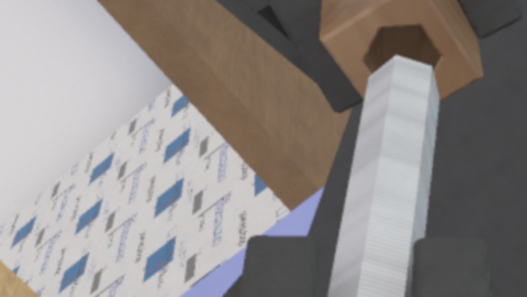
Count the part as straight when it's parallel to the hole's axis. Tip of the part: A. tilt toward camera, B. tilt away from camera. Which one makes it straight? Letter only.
B
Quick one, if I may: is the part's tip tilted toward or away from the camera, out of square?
Toward
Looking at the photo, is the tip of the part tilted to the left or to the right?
To the right.
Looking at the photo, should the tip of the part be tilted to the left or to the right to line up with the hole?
To the left.
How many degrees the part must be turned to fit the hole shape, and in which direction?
20° counterclockwise
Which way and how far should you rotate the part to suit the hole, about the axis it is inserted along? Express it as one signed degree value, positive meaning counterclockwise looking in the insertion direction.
+20°
